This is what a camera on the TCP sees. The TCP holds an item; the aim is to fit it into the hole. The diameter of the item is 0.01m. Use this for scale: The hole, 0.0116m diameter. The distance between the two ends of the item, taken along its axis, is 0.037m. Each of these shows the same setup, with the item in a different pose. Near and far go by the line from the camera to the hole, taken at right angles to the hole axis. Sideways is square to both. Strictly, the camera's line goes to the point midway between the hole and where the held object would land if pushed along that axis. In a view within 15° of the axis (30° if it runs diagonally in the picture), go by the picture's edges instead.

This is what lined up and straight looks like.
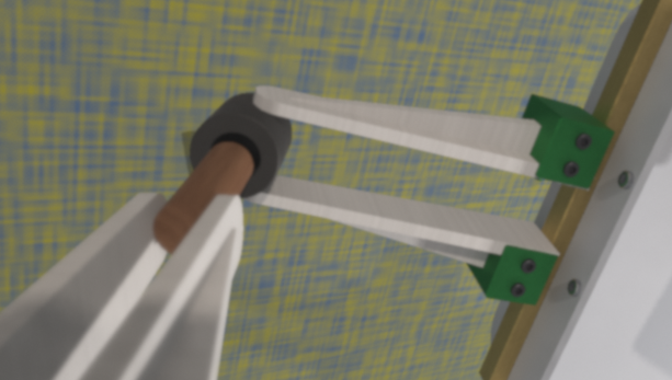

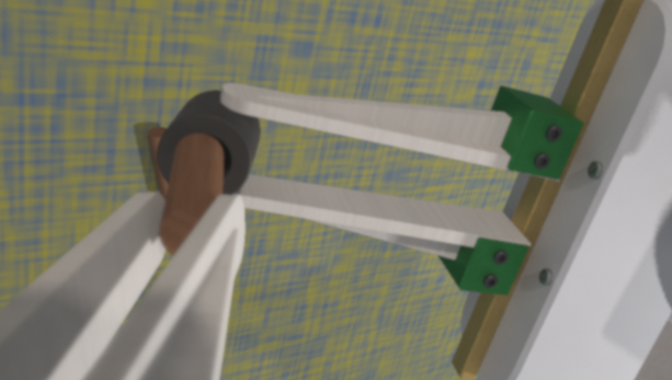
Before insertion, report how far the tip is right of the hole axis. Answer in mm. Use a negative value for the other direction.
-1.3
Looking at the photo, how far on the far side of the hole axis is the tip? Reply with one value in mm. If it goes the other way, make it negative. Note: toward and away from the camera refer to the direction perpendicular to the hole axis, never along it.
-0.8
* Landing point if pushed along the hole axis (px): x=200, y=153

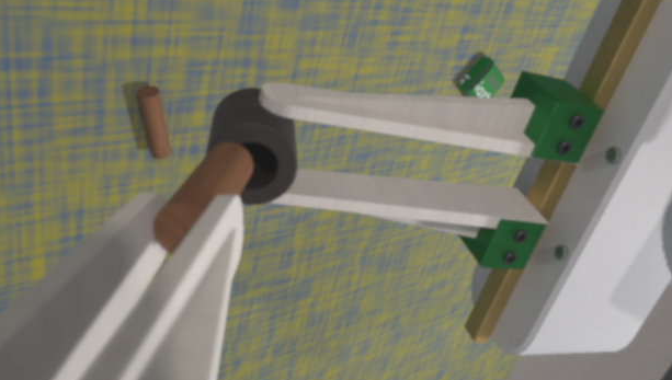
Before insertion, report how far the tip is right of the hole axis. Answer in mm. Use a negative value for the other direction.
-4.7
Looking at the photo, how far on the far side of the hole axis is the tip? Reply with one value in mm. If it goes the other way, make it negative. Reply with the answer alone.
-0.6
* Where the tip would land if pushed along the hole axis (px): x=230, y=161

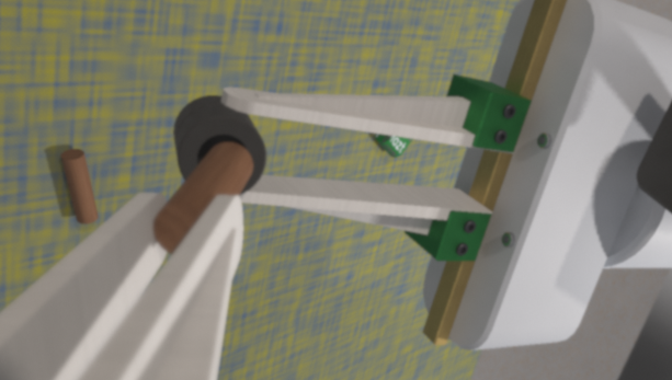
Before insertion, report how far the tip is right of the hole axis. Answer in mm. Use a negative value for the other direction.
0.9
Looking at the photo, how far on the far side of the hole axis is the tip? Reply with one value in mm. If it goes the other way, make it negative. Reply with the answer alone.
-1.7
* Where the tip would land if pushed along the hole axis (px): x=224, y=150

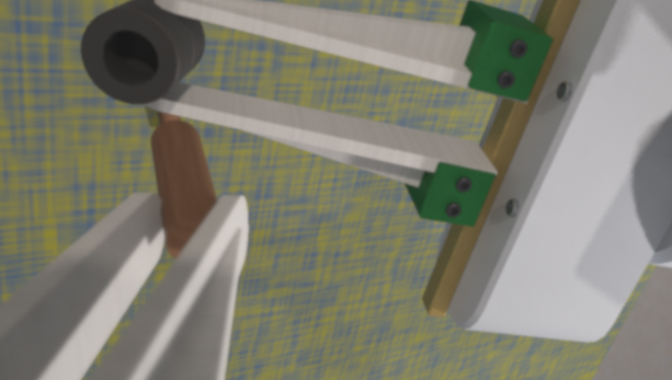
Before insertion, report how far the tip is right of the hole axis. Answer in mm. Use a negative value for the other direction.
8.6
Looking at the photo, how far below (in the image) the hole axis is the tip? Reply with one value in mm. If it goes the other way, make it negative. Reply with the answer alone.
16.2
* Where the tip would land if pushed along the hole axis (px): x=183, y=132

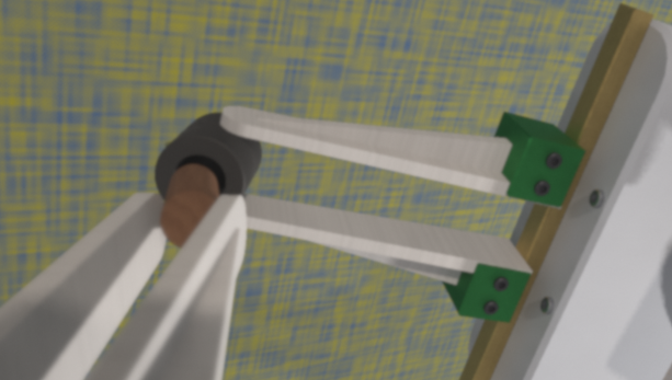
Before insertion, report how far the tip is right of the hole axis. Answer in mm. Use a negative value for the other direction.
-0.2
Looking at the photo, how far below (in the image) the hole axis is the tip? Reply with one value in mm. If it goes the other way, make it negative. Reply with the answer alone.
0.2
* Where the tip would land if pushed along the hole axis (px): x=199, y=180

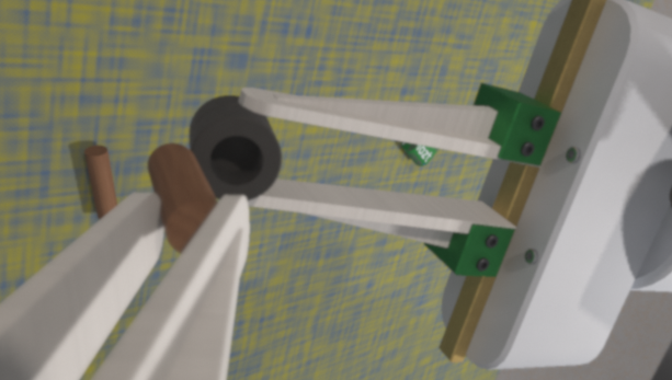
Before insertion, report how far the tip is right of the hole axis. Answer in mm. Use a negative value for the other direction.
-13.6
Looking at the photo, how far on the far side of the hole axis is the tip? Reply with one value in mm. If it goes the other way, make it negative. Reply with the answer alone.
-0.8
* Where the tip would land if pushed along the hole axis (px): x=172, y=161

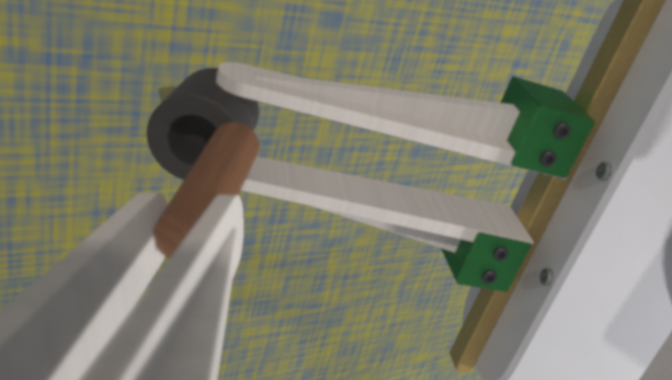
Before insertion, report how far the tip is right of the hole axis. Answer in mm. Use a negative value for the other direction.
9.1
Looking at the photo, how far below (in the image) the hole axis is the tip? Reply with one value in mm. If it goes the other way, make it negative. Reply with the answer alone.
0.6
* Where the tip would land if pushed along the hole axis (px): x=237, y=142
